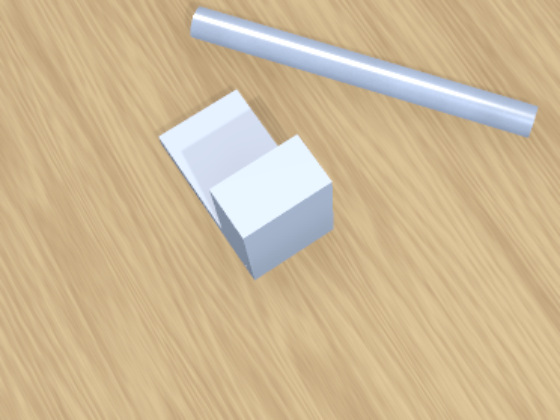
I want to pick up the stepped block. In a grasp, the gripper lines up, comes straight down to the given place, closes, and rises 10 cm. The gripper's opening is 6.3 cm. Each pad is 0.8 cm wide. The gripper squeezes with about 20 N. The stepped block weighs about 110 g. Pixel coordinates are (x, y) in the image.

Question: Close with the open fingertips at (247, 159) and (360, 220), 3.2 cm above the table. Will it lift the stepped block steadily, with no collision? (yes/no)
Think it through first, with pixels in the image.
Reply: Way in: clear.
The fingers overlap it by 3.4 cm from their tips.
Width at the pads: 3.3 cm
Once gripped, the pads press on it about 10° from head-on.
Weight: about 110 g
Center of mass: (263, 198), 2.2 cm horizontally from the middle of where it's gripped
The pads can hold that.
Answer: yes
